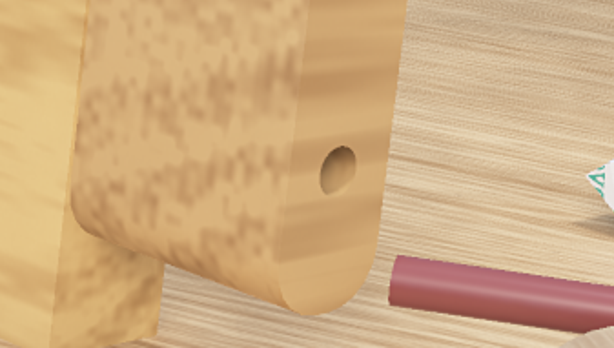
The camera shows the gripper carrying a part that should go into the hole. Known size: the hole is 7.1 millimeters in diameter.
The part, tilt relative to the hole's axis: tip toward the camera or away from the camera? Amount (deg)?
toward, 29.8°
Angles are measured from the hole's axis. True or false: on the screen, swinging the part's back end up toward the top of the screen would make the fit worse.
True
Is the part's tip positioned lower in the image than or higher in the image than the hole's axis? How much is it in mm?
lower, 11 mm
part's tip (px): [394, 280]
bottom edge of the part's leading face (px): [390, 306]
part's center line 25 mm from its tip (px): [579, 307]
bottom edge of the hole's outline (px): [329, 196]
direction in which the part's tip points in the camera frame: [-0.99, -0.14, 0.05]
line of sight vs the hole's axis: 49.0°
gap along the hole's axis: 13 mm
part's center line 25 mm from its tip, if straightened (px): [539, 331]
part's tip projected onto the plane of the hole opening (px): [325, 255]
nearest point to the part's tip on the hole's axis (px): [407, 194]
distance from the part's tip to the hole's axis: 12 mm
